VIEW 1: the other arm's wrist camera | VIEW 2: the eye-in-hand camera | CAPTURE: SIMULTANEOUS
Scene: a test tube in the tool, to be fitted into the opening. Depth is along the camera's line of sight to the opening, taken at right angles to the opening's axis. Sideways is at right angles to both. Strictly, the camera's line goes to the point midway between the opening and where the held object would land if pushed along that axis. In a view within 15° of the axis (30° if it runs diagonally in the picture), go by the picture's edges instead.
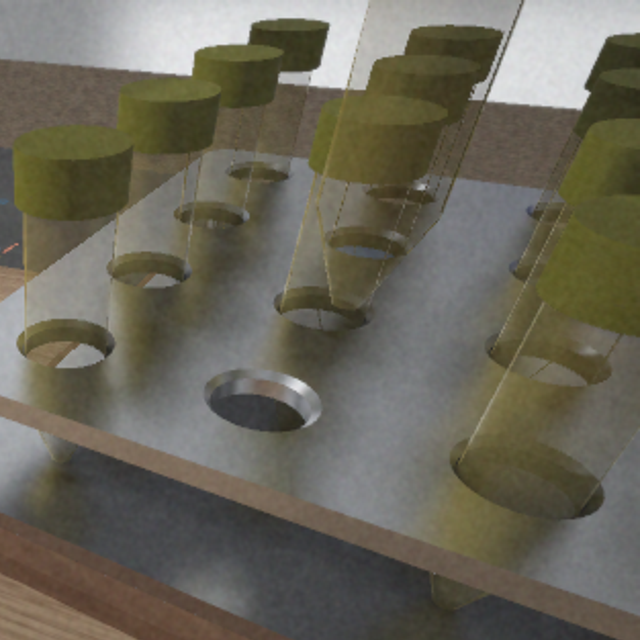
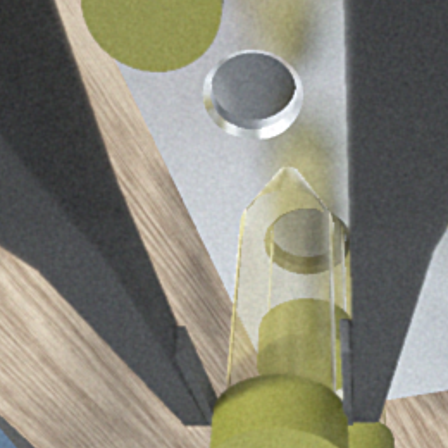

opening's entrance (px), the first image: x=261, y=398
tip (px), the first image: x=345, y=303
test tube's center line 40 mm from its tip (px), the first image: x=436, y=25
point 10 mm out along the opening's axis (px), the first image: x=273, y=352
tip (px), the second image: x=288, y=175
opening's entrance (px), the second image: x=252, y=96
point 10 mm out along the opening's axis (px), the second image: x=250, y=123
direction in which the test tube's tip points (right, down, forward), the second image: [0.08, -0.76, 0.64]
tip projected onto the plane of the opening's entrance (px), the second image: x=289, y=121
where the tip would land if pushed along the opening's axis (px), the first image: x=315, y=396
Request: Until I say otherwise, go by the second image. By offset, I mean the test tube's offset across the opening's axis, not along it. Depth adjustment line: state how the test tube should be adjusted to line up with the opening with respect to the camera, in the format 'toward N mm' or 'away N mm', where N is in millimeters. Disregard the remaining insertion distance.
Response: toward 6 mm
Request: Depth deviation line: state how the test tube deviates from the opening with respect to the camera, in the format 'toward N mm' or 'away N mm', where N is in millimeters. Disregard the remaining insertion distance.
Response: away 6 mm
